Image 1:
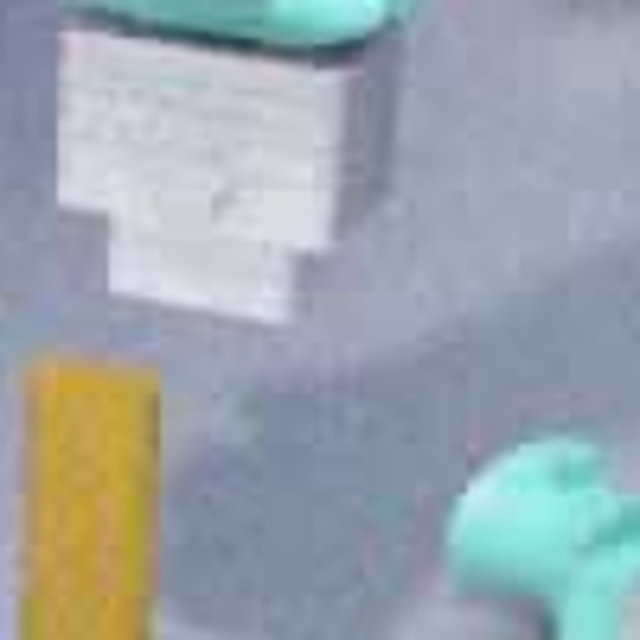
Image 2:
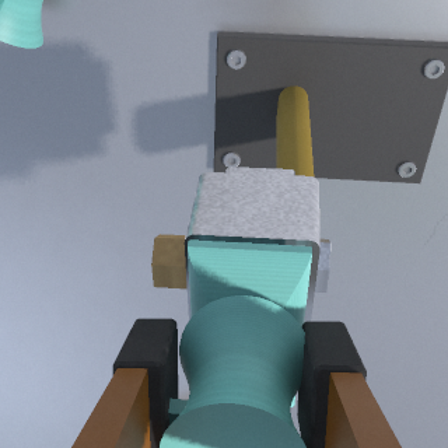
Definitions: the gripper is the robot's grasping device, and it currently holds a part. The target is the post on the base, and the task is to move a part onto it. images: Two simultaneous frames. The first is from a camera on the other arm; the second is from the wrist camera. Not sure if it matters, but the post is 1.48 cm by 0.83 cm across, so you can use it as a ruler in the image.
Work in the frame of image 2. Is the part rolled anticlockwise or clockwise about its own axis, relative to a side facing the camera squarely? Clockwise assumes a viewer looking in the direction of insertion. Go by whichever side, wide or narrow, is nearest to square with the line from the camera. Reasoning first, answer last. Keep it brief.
Across its leading end, its midline runs from (226, 208) to (292, 211)
Square to the camera, that would run from (226, 207) to (292, 213)
So it's rolled about 3° anticlockwise
=> anticlockwise
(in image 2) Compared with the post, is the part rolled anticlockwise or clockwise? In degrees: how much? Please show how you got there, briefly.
Across its leading end, its midline runs from (226, 208) to (292, 211)
Matched to the post, that would run from (226, 207) to (292, 212)
So it's rolled about 2° anticlockwise
=> 2° anticlockwise
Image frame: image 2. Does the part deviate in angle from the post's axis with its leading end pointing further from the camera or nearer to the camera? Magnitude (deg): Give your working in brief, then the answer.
If it were straight, the part would be seen about 35° from end-on
It's seen about 35° from end-on
Its rear end leans 35 - 35 = 0°
=> 0°
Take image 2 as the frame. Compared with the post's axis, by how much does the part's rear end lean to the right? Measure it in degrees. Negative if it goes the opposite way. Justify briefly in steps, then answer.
Leading end at (259, 210)
50 mm back along its center line: (240, 399)
If it were straight, that would be at (253, 400)
The difference has a component of 13.2 px to the left
At about 6.55 px/mm, that's 13.2 / 6.55 = 2.0 mm
Its rear end leans asin(2.0 / 50) = 2° that way, so its leading end points to the right
=> -2
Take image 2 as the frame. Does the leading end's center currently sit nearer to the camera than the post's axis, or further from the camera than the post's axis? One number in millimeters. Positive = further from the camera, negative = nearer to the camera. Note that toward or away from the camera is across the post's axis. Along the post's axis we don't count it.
-10.7
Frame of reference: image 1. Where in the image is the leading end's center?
(218, 290)
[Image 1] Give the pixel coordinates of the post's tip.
(93, 376)
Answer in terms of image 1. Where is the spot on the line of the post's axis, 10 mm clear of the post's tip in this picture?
(96, 288)
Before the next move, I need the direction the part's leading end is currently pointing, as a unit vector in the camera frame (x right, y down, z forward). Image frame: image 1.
[-0.05, 0.93, 0.36]
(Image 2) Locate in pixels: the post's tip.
(296, 226)
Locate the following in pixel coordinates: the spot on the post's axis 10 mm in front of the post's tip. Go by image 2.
(297, 254)
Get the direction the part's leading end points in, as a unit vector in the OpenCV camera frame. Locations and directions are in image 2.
[0.11, -0.71, 0.69]
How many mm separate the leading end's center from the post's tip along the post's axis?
8.6 mm
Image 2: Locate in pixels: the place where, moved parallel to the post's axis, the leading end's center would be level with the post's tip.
(259, 187)
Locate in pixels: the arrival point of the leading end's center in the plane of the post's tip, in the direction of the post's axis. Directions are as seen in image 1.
(214, 364)
